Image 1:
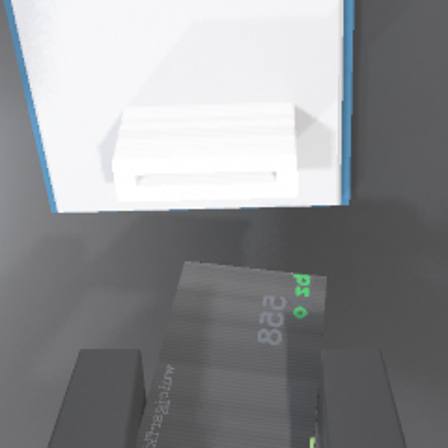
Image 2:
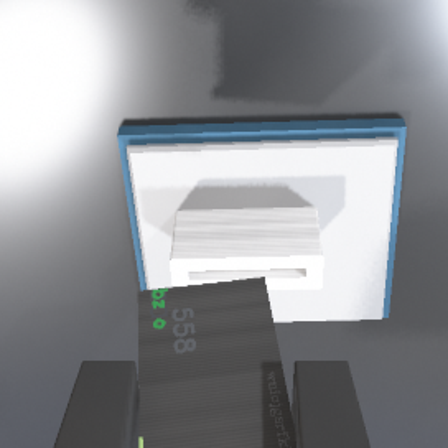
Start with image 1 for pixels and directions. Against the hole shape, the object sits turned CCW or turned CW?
CW

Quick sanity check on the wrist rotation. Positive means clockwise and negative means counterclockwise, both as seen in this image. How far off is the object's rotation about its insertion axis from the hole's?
2°

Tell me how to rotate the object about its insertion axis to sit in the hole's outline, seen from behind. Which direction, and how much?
Counterclockwise, 2 degrees

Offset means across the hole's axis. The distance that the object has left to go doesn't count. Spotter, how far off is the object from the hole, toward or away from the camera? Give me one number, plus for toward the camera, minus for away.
-10 mm

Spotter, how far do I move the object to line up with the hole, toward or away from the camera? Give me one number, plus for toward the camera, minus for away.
+10 mm

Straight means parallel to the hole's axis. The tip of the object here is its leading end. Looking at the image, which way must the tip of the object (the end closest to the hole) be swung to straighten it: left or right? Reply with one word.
left

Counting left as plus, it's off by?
-9 mm

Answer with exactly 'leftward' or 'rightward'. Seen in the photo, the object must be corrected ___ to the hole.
leftward
